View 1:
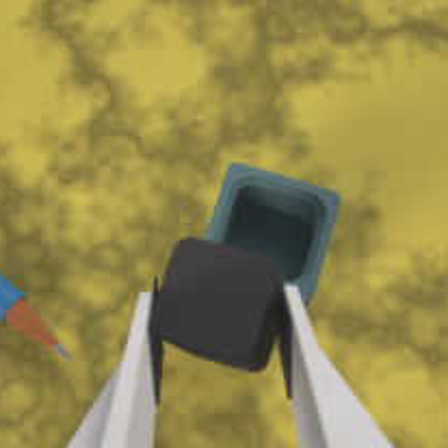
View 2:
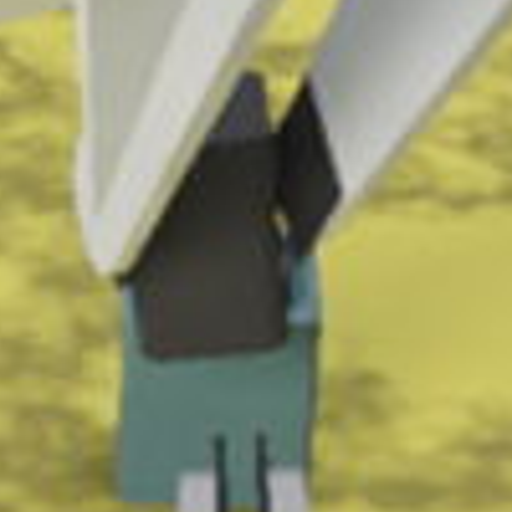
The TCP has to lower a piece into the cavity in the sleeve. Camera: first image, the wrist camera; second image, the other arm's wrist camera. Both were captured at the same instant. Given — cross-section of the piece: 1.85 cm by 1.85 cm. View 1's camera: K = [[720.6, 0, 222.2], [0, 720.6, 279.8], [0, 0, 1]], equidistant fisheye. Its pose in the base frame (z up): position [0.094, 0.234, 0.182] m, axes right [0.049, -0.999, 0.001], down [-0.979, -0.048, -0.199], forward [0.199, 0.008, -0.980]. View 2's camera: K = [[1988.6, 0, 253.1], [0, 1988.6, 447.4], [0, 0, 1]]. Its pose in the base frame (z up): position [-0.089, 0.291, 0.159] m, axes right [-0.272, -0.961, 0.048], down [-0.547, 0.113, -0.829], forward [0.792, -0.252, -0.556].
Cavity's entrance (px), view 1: (270, 230)
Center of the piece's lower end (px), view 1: (234, 321)
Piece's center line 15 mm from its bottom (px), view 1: (224, 310)
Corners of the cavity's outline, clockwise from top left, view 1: (240, 178), (323, 203), (300, 284), (214, 258)
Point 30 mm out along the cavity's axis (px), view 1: (280, 186)
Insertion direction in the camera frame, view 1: [0.00, 0.20, 0.98]
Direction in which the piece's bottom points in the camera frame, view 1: [0.15, 0.20, 0.97]
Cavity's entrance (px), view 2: (221, 270)
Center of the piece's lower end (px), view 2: (214, 317)
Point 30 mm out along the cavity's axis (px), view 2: (230, 60)
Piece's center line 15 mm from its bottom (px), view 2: (200, 211)
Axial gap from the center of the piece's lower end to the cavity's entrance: 0.0056 m
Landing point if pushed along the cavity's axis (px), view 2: (212, 356)
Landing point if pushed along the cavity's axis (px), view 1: (234, 325)
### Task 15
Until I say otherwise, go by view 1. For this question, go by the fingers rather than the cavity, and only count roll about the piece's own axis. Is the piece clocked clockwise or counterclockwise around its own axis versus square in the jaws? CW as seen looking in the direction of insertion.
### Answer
Clockwise
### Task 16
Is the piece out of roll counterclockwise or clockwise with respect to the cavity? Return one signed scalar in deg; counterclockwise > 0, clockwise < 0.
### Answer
0.4
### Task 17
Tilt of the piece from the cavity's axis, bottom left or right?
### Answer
Right
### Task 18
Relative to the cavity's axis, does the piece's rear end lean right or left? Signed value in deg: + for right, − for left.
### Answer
-8.5
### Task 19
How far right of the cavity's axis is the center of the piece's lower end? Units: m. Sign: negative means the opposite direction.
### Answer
-0.0079
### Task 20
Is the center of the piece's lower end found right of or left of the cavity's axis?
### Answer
Left
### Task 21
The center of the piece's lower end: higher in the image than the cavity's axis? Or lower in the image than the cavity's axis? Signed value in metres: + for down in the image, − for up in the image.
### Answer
0.0209
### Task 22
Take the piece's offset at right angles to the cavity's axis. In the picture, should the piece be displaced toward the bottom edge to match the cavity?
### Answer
No
